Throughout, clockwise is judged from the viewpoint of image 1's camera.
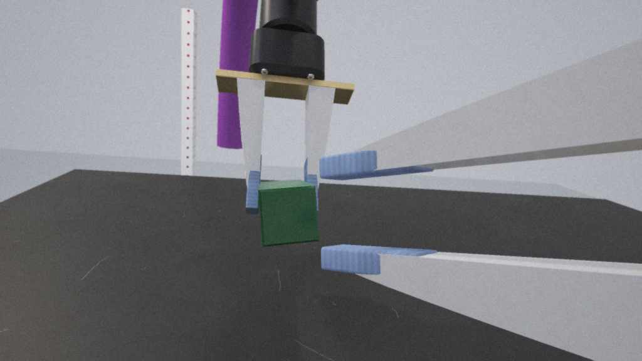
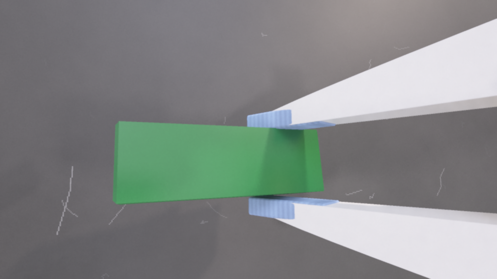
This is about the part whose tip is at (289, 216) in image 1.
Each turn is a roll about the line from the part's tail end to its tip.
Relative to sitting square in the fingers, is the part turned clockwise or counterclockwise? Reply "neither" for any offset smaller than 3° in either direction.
Counterclockwise
